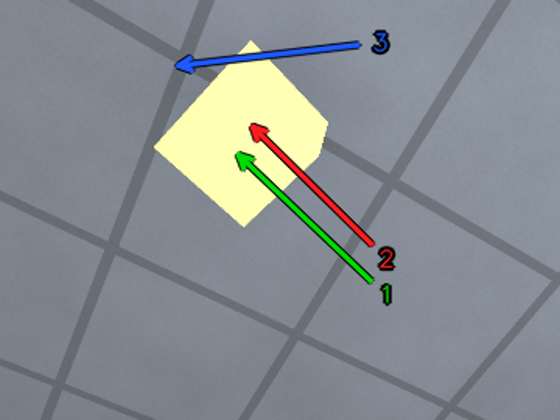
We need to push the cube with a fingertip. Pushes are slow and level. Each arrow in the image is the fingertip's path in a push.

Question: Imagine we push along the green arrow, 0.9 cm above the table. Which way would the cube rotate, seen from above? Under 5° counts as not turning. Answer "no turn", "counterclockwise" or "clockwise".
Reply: clockwise
